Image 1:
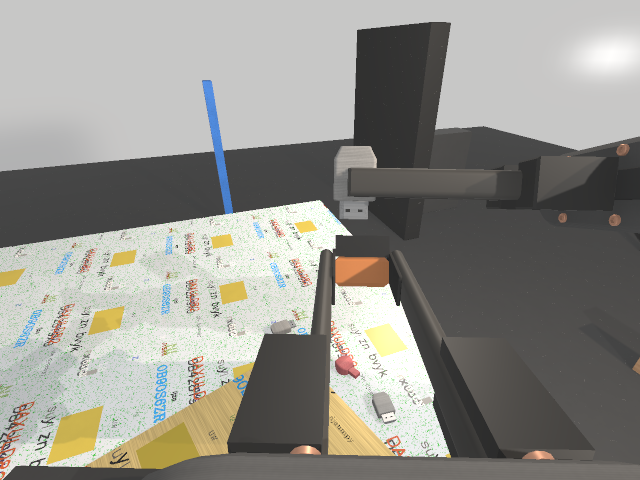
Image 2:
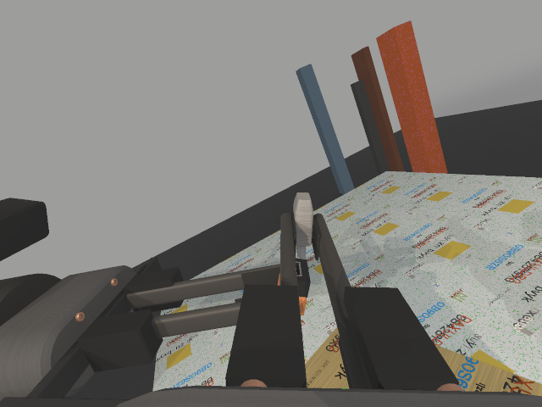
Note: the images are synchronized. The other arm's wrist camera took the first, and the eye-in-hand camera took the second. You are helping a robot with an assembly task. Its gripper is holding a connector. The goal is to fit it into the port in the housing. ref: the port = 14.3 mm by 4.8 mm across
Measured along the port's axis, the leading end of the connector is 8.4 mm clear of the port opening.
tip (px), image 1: (353, 219)
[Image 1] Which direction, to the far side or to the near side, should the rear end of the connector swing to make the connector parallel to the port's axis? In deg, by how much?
far side, 7°
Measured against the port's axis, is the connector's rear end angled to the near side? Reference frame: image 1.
yes
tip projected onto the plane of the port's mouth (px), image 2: (298, 265)
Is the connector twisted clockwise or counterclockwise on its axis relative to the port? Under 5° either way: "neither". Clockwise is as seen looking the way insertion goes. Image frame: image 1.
neither
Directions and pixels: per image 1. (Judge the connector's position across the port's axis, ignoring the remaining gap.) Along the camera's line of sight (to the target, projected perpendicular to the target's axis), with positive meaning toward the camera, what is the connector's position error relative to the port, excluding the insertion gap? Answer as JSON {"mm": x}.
{"mm": -1.7}
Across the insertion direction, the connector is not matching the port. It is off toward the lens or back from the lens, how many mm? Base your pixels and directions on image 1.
Back from the lens, 1.7 mm.
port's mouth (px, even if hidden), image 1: (361, 236)
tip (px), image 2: (300, 252)
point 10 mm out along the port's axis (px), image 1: (361, 215)
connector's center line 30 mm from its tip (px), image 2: (303, 204)
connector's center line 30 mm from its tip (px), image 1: (355, 157)
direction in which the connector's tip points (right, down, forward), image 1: [-0.02, 0.99, 0.11]
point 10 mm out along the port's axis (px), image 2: (298, 253)
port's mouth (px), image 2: (295, 268)
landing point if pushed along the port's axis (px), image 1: (353, 236)
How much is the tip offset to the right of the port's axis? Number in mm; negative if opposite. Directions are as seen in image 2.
1.4
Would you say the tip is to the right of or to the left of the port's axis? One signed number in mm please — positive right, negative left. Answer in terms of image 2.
1.4
